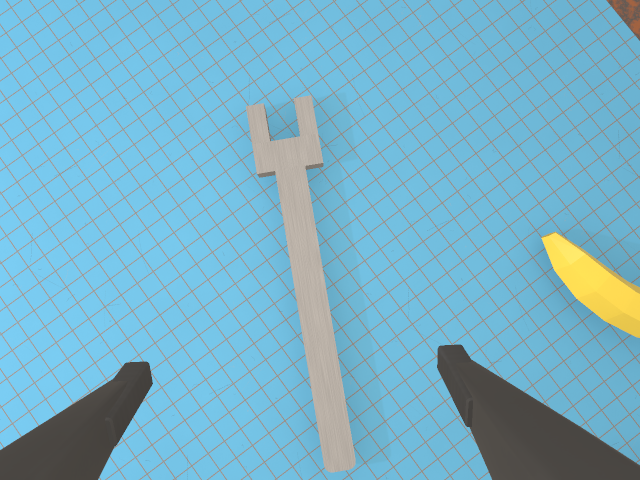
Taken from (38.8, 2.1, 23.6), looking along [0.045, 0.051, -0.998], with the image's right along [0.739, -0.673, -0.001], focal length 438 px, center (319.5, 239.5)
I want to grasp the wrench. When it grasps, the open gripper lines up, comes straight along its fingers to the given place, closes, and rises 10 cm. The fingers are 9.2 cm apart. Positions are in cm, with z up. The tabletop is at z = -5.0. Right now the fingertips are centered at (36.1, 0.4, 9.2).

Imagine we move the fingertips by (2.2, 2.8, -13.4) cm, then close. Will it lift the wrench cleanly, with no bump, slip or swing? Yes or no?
Yes

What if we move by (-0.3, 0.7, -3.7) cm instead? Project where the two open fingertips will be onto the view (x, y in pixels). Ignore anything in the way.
(170, 345) and (395, 332)

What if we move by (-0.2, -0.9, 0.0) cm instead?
(165, 398) and (452, 383)
